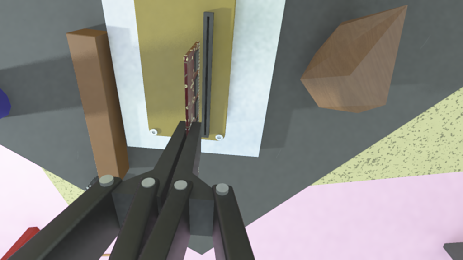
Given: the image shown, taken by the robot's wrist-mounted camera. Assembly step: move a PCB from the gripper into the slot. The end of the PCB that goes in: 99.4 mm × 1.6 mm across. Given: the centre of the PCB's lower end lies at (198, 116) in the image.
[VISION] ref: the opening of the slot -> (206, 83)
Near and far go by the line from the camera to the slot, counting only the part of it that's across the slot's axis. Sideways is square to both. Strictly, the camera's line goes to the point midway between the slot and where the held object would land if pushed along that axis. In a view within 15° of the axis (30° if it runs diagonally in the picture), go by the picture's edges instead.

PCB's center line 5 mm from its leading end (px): (197, 120)
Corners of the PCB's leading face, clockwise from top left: (196, 45), (199, 45), (199, 169), (197, 169)
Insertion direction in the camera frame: [0.03, -0.51, 0.86]
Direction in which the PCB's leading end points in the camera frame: [0.03, -0.51, 0.86]
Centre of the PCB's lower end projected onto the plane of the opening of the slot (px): (205, 93)
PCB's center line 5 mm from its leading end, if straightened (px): (197, 120)

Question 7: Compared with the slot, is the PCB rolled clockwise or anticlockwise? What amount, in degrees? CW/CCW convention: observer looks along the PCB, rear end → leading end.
0 degrees

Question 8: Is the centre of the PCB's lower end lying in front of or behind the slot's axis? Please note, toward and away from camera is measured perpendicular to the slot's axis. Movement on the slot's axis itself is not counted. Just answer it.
Behind

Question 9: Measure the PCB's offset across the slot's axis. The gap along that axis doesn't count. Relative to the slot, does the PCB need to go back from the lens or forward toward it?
Forward toward the lens, 9 mm.

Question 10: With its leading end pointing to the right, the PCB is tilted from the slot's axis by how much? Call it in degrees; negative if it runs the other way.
0

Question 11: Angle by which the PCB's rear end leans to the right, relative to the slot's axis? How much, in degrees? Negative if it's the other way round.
0
